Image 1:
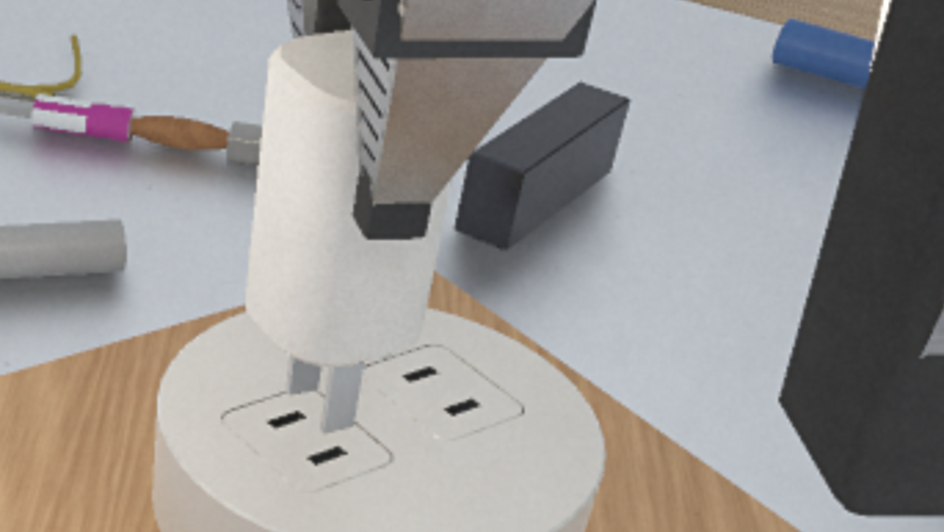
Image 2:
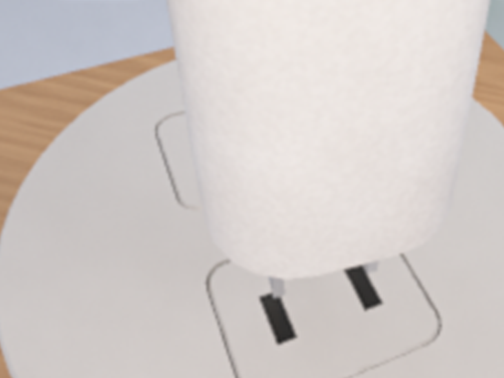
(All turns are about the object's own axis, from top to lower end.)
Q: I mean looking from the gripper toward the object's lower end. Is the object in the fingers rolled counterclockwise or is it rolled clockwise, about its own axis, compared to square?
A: counterclockwise
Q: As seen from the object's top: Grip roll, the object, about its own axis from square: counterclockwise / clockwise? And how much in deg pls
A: 16 deg counterclockwise
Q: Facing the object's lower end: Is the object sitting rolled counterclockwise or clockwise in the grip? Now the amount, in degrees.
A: 16 deg clockwise
